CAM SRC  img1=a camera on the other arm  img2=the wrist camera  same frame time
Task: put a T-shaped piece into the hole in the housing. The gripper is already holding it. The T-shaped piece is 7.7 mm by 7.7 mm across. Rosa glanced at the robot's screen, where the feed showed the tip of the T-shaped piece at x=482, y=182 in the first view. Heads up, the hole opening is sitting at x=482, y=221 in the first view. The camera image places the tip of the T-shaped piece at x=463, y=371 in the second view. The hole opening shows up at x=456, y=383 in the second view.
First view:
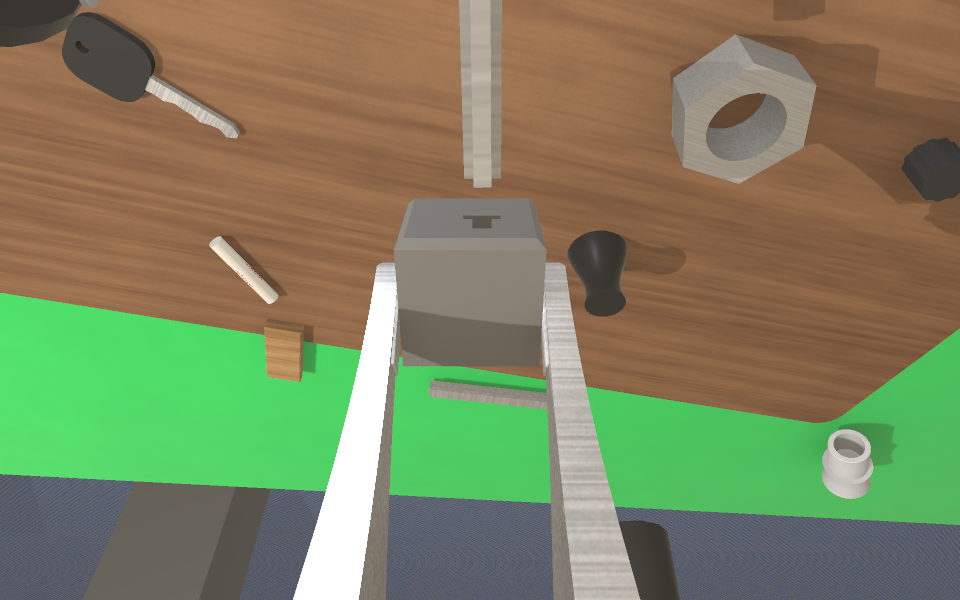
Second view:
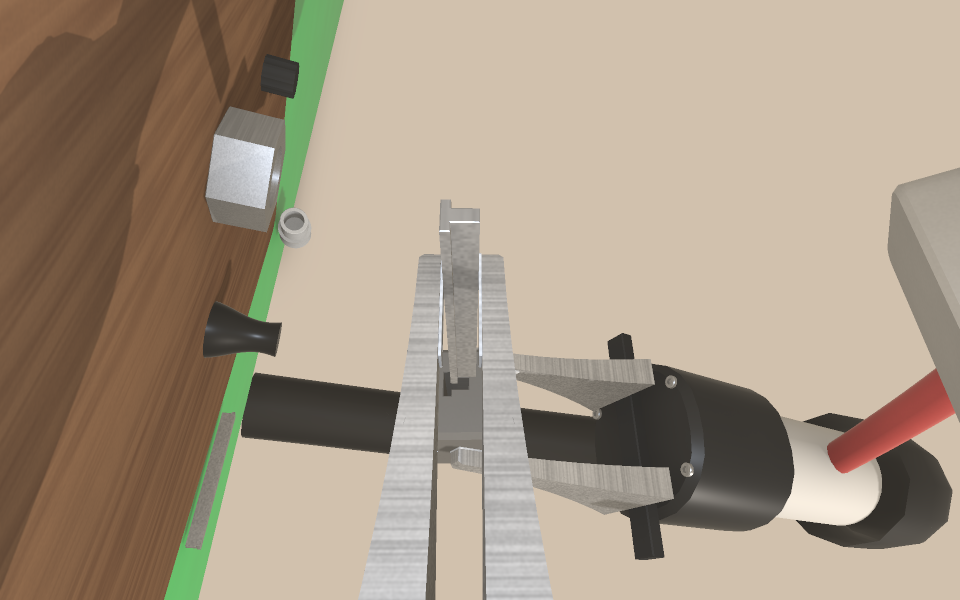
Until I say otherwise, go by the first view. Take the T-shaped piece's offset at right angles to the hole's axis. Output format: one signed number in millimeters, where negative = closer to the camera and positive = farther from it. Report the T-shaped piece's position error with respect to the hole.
-2.7
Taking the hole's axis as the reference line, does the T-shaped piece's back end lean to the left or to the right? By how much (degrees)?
Left, 1°
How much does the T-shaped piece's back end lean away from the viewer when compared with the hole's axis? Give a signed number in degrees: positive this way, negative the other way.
-1
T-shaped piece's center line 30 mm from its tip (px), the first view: x=480, y=21
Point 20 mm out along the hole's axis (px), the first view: x=482, y=127
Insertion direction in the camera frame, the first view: [0.00, 0.88, 0.48]
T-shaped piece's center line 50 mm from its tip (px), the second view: x=461, y=291
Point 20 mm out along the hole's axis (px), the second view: x=453, y=358
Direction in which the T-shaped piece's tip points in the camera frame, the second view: [-0.02, 0.49, 0.87]
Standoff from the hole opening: 9.6 mm
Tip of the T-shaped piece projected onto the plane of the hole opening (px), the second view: x=464, y=383
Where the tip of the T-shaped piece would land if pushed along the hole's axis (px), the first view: x=482, y=225
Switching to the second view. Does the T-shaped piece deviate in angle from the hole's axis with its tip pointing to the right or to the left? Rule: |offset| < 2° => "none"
none
